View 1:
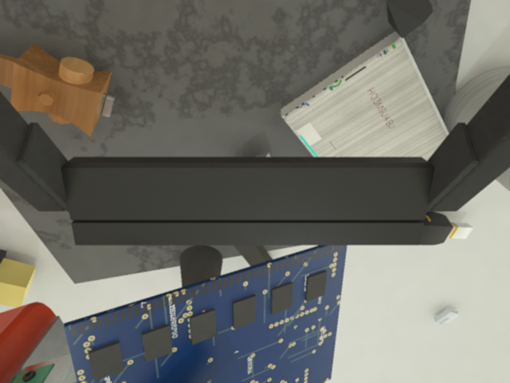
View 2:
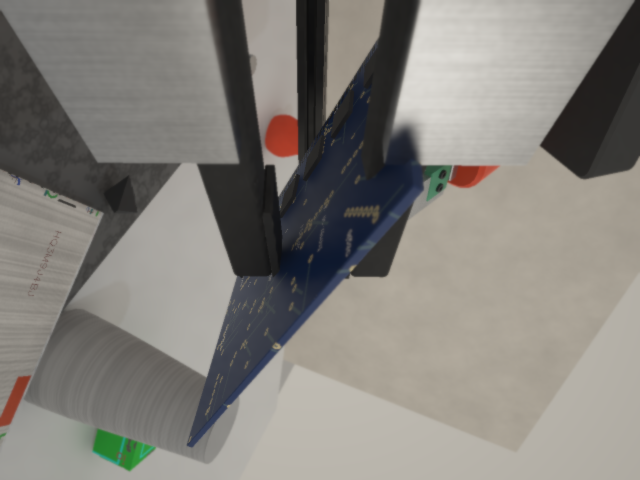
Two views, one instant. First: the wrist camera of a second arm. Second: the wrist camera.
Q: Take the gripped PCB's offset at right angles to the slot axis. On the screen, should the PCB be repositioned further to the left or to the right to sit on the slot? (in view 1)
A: It should be repositioned further to the right.
